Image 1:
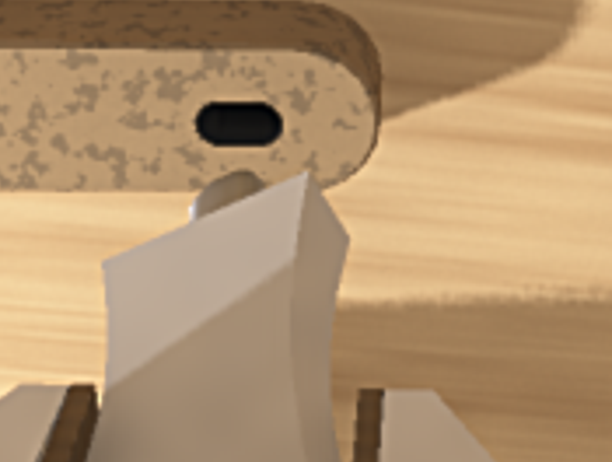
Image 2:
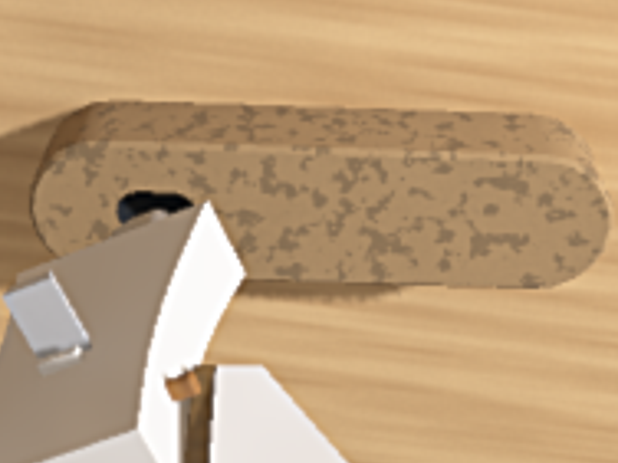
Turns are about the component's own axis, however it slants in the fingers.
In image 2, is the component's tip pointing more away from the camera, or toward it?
Away
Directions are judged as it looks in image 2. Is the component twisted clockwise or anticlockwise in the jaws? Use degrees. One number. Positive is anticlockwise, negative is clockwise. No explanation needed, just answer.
26.0
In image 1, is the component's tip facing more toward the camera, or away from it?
Away
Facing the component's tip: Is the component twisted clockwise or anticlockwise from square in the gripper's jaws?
Clockwise
